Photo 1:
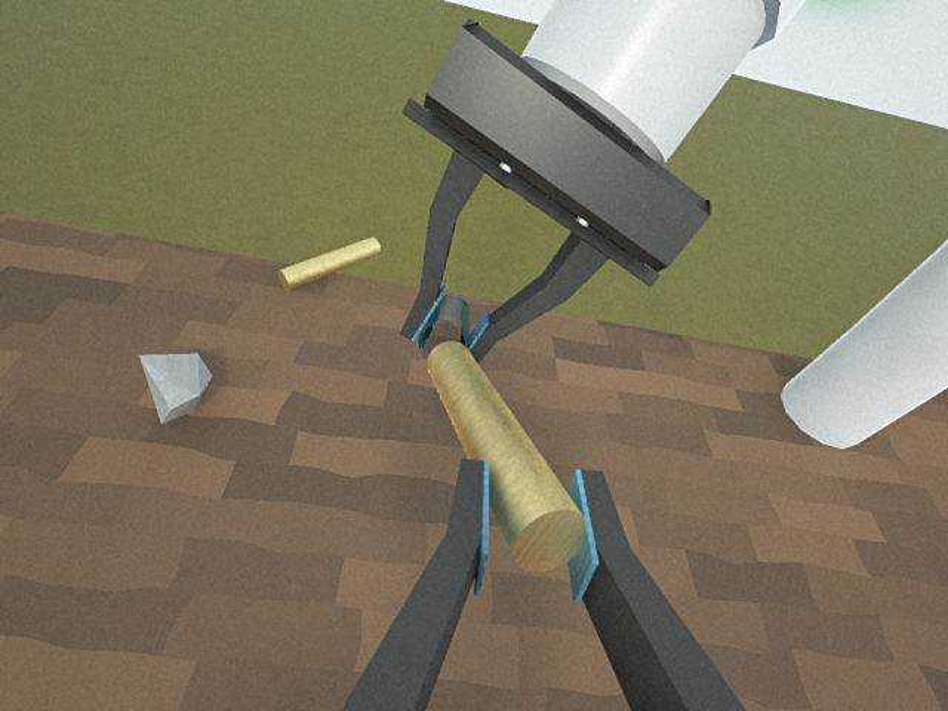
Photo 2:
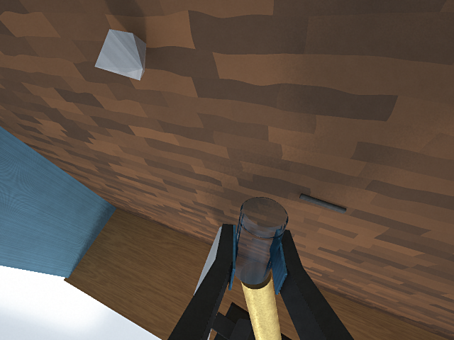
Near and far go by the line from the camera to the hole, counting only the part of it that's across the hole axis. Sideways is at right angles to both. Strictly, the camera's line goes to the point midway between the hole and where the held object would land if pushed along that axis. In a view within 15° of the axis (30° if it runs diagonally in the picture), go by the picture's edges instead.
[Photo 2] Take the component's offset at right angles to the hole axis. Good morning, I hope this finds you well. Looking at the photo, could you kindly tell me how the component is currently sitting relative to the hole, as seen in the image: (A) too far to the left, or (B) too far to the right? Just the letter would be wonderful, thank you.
B
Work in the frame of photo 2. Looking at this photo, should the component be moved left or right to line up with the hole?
It should be moved left.
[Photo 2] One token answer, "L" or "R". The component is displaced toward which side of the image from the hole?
R
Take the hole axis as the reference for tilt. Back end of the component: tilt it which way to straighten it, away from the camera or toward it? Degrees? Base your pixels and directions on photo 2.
Away from the camera, 2°
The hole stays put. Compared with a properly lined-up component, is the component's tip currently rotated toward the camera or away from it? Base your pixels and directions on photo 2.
The tip is rotated 2° away from the camera.
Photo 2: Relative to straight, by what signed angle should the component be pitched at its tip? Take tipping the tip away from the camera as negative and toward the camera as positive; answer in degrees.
+2°
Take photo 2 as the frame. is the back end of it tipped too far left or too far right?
right
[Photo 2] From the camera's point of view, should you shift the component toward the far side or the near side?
The near side
